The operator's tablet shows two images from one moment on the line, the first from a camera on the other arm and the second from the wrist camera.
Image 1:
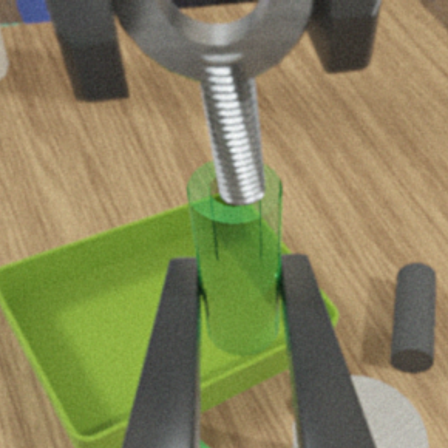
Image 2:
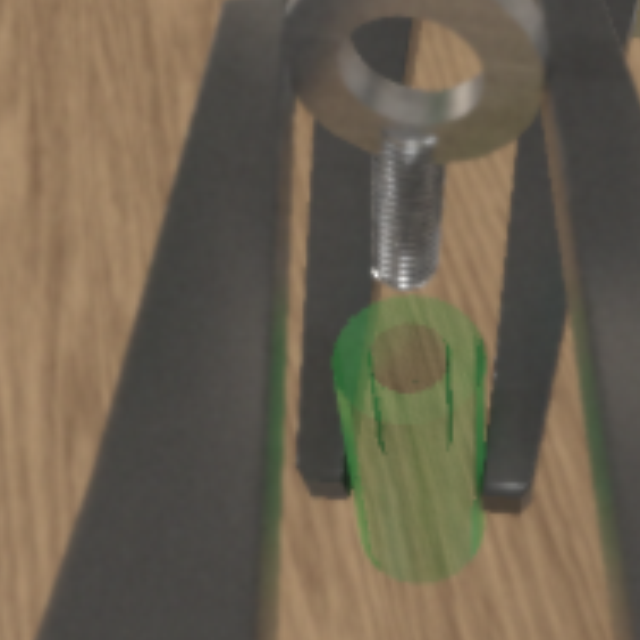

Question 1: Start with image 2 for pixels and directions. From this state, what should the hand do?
Tilt the grasped part's rear end 4° left, pivoting on its tip. Shift the grasped part 5.3 mm toward the camera. Then slide it straight in.
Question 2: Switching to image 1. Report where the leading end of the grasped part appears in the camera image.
(243, 190)
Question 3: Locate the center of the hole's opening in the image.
(234, 188)
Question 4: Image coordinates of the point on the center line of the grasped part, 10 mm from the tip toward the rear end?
(230, 106)
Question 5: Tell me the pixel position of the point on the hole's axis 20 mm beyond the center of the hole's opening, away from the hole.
(224, 11)
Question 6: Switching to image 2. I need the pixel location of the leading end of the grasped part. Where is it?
(404, 264)
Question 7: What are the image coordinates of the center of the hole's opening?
(409, 357)
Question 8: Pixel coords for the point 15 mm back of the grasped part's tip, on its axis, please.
(411, 124)
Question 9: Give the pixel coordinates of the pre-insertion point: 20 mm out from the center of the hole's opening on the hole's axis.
(395, 178)
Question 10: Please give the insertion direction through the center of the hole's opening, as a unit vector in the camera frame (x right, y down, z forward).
[-0.03, 0.61, 0.79]
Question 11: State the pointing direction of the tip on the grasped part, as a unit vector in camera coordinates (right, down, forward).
[-0.11, 0.60, 0.79]
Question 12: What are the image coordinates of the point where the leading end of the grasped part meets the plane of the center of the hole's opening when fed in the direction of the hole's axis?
(406, 298)
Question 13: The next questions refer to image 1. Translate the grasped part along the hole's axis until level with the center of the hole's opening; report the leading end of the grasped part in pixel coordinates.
(244, 220)
